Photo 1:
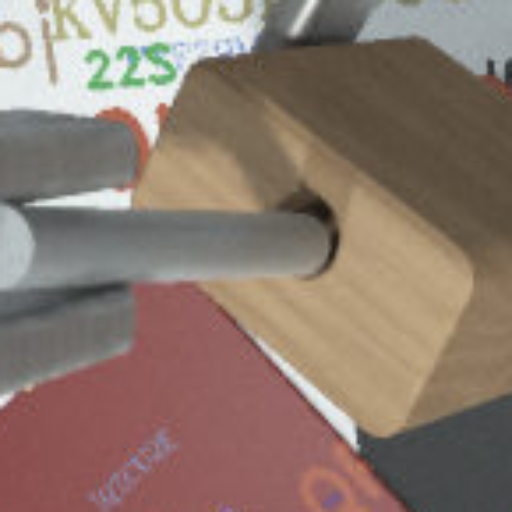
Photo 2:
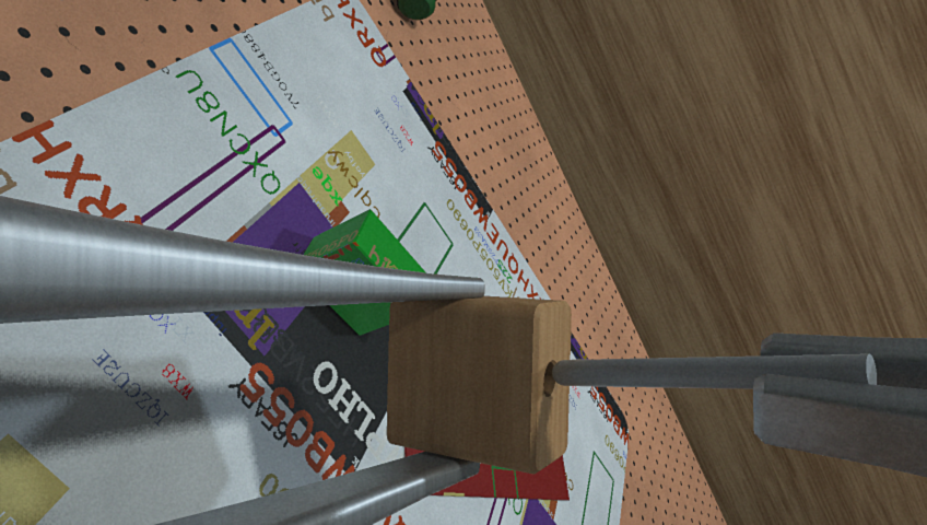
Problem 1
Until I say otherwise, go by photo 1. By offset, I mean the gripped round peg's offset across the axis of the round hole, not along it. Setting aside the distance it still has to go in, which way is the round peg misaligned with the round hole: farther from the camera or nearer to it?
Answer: Nearer
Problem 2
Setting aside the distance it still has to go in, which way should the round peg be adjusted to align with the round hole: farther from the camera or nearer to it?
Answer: Farther
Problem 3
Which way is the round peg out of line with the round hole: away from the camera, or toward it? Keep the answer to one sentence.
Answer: It is out of line toward the camera.
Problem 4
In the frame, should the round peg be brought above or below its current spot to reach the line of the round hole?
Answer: Above
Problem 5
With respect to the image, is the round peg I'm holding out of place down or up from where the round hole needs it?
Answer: down
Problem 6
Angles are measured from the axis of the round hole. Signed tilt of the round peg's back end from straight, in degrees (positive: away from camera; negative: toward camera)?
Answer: -16.4°
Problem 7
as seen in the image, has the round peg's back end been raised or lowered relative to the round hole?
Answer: it's been raised.
